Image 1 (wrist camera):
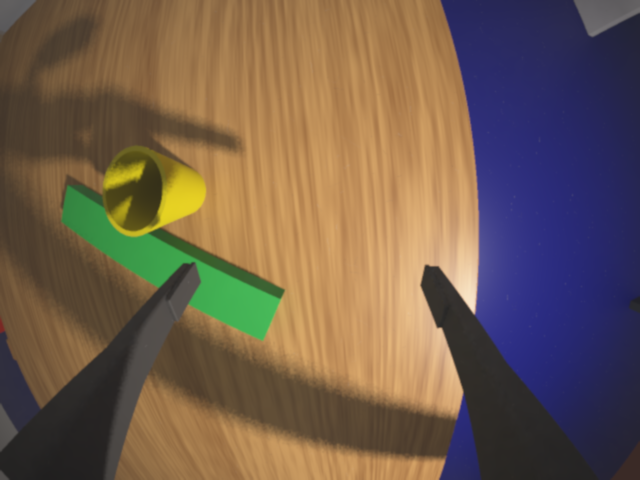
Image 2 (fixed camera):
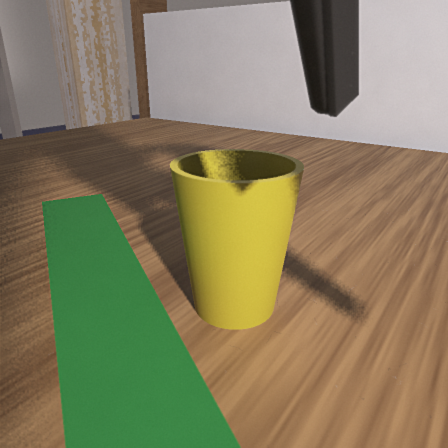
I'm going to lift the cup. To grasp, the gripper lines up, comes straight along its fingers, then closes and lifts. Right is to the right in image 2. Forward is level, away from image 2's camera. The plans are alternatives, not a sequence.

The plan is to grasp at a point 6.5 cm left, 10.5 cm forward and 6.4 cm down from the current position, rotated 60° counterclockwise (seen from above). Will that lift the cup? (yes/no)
yes

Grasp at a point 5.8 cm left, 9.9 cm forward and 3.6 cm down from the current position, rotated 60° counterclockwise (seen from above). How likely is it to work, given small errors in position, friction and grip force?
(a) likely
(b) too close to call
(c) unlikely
b

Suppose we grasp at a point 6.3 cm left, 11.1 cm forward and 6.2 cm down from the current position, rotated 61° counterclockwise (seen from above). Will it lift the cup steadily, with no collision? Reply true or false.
true

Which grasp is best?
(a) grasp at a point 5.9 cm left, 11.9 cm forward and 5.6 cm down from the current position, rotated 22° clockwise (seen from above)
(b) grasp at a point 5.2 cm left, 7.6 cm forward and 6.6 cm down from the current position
(a)

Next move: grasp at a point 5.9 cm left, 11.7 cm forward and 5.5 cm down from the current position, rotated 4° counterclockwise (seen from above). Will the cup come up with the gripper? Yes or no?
Yes

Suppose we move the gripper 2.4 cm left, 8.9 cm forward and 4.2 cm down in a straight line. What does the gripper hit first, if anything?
Nothing

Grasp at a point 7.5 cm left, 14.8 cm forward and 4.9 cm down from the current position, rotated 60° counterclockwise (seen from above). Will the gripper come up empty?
Yes

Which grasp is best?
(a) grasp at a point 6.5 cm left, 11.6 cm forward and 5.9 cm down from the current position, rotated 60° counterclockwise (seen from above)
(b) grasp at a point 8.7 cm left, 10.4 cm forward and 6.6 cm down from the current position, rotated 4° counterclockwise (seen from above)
(a)

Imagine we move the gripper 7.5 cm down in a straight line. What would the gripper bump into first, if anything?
Nothing

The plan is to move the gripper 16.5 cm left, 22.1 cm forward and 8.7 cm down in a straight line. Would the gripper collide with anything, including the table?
Yes.
